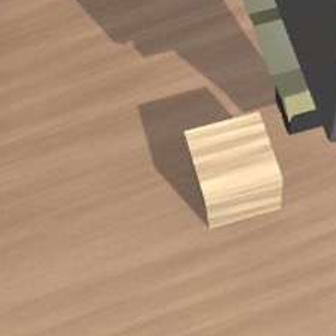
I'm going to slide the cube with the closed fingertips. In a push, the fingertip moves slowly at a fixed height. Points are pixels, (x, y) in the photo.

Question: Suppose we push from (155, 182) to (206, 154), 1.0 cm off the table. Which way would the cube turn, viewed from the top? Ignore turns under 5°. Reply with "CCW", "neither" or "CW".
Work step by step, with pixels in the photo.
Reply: In the photo, it goes mostly right.
The center of mass is at (233, 171). Projected to the push's height, it's at (233, 176).
The push's line passes above the center of mass.
Pushing right, above the center of mass, turns it clockwise.
Answer: CW
